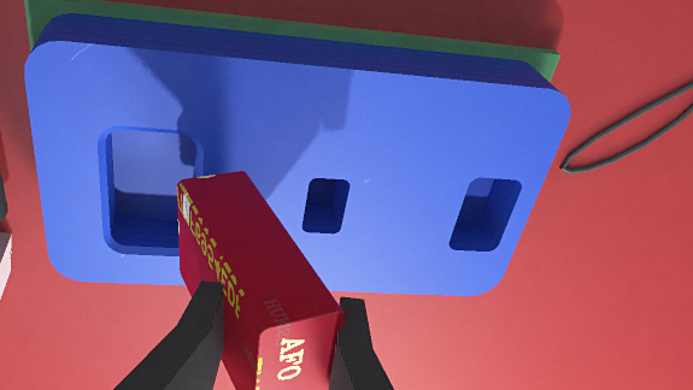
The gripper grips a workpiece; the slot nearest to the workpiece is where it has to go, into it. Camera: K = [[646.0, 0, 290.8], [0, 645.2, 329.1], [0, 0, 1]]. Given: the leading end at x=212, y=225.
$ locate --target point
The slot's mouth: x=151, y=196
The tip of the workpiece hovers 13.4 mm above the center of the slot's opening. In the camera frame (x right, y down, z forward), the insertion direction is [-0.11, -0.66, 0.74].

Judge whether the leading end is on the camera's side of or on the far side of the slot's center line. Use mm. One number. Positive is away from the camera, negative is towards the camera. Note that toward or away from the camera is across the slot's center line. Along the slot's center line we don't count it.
1
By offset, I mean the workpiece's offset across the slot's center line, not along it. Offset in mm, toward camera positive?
-1 mm
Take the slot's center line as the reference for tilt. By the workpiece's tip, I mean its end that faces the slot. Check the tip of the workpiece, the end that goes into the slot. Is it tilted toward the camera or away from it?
Toward the camera
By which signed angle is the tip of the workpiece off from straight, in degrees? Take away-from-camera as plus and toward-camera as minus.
-2°
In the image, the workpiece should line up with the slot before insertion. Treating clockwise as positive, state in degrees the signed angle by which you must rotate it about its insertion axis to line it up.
+3°
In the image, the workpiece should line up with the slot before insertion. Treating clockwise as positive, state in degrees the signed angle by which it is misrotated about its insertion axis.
-3°
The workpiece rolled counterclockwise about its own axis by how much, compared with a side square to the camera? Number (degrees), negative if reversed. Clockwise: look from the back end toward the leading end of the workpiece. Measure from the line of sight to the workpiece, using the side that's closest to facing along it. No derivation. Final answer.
-25
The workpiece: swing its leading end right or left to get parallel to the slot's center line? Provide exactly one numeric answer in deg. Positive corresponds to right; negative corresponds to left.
17
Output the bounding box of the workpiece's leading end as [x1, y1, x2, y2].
[176, 169, 247, 277]
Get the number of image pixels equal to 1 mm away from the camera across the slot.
2.9
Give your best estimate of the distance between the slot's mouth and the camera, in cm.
20.8 cm
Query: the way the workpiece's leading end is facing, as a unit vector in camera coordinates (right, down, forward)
[-0.40, -0.66, 0.64]
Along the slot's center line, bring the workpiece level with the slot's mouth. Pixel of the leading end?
x=211, y=202
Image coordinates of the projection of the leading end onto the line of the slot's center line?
x=149, y=219
